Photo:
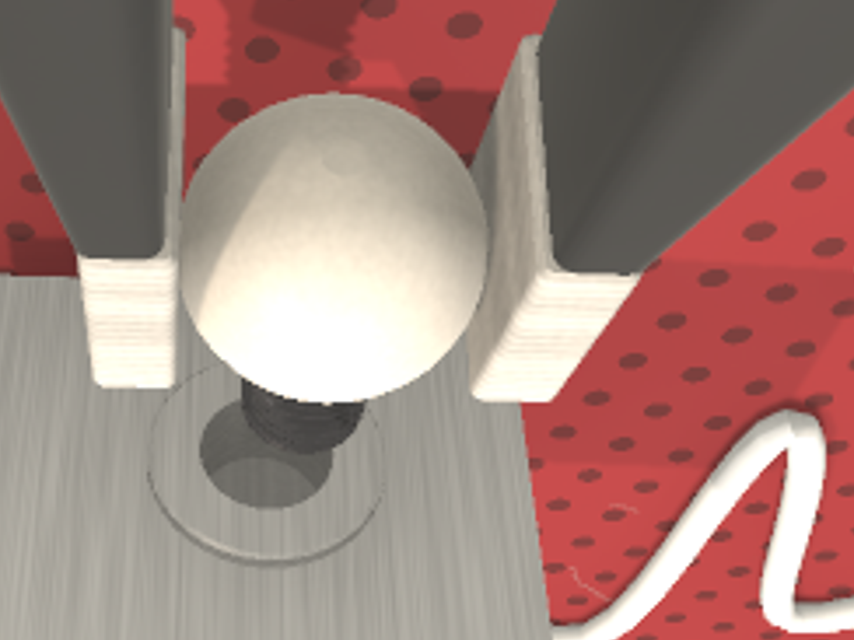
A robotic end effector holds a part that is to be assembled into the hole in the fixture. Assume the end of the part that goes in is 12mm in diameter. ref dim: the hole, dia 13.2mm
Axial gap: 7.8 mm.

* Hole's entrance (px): (266, 450)
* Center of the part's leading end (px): (302, 400)
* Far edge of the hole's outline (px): (273, 396)
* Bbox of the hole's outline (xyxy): [200, 396, 333, 508]
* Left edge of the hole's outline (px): (200, 441)
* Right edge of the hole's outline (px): (333, 460)
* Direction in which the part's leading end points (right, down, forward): [0.04, 0.51, 0.86]
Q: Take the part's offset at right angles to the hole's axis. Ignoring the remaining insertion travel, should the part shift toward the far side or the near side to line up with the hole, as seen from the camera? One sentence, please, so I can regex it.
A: It should shift toward the near side.
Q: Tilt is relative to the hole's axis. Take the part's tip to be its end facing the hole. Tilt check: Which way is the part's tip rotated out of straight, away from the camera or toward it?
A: The tip is rotated 7° away from the camera.
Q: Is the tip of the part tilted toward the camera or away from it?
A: away
